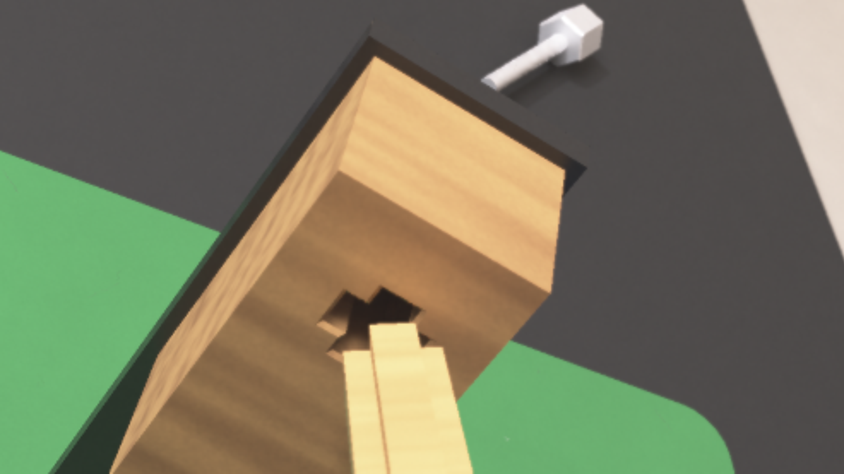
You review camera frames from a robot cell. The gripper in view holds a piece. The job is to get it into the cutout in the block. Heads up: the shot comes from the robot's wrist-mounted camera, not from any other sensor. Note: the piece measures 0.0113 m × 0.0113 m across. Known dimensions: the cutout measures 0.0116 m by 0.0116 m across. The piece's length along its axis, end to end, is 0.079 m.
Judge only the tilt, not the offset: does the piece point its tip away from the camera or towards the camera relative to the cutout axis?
away
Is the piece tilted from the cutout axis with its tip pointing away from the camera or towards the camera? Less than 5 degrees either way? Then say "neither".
away
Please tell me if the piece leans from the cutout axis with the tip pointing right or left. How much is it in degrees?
left, 9 degrees
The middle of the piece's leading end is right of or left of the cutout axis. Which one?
right
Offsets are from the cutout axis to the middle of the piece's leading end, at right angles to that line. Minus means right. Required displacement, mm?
3 mm
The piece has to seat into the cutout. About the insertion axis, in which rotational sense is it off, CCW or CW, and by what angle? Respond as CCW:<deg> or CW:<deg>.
CCW:33
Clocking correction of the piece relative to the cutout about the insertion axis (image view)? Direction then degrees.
CW 33 deg
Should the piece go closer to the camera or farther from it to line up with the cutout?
Closer
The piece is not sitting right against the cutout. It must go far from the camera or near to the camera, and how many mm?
Near to the camera, by 2 mm.
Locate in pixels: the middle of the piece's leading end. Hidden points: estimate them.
[393, 370]
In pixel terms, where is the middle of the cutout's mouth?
[376, 332]
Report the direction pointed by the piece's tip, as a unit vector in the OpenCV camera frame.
[-0.11, -0.19, 0.98]
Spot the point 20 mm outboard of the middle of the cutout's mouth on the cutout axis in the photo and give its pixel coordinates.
[346, 452]
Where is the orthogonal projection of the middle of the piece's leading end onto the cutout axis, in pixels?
[370, 354]
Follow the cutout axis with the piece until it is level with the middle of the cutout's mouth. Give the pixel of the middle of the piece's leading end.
[398, 348]
